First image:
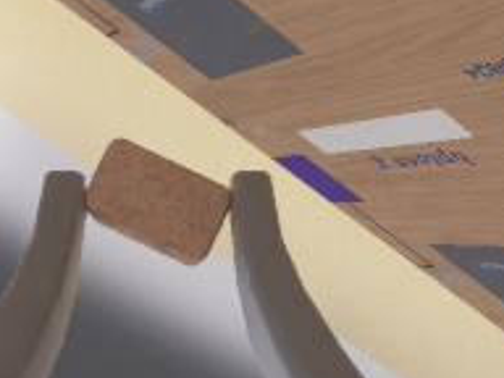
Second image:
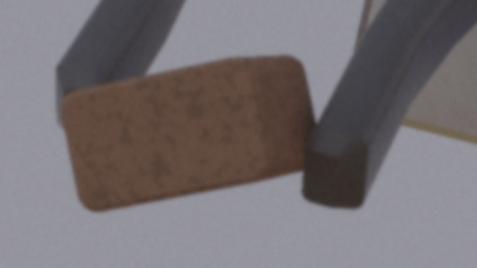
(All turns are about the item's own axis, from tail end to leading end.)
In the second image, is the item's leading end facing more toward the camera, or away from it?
Toward
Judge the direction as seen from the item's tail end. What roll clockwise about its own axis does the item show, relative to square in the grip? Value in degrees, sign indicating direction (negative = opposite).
25.5
